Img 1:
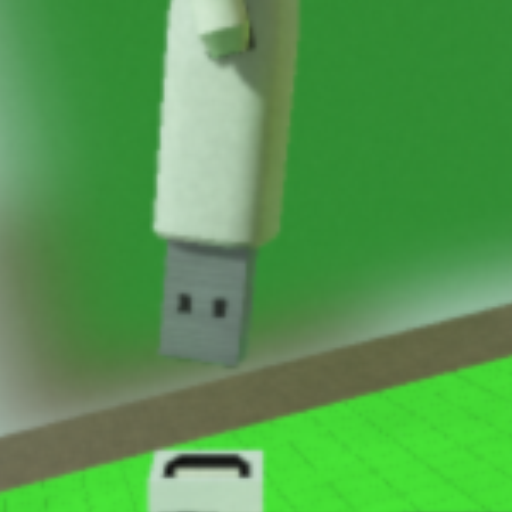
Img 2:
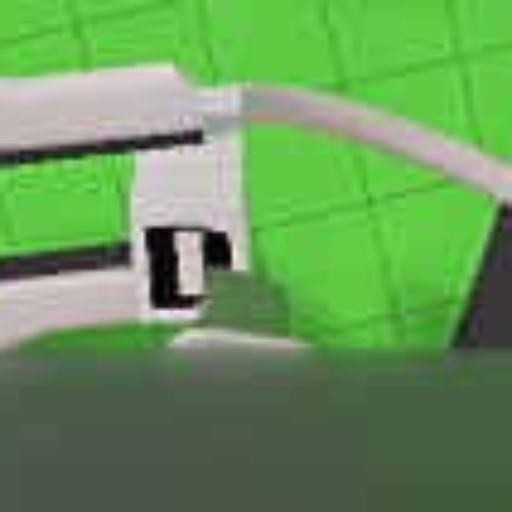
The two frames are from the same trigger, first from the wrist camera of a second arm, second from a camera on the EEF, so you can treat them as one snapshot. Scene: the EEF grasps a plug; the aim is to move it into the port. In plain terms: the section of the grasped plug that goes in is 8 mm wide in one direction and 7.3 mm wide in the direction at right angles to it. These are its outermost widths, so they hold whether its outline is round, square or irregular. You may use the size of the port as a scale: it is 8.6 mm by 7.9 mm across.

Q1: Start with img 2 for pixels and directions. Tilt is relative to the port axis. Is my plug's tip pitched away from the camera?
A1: No.
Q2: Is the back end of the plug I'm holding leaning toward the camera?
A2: No.
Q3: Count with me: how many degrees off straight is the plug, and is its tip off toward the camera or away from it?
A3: 5 degrees, toward the camera.
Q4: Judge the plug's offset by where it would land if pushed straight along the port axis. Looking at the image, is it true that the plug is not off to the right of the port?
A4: No
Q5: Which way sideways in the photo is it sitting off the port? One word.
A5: right
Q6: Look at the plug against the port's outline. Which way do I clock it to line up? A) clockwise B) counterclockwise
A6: B
